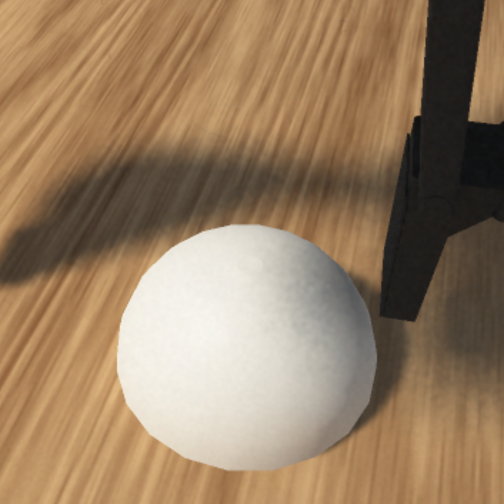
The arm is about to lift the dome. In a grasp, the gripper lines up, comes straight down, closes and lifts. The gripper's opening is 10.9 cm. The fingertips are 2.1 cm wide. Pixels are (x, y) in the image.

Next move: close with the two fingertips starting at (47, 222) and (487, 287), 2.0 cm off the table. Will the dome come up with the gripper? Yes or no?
No
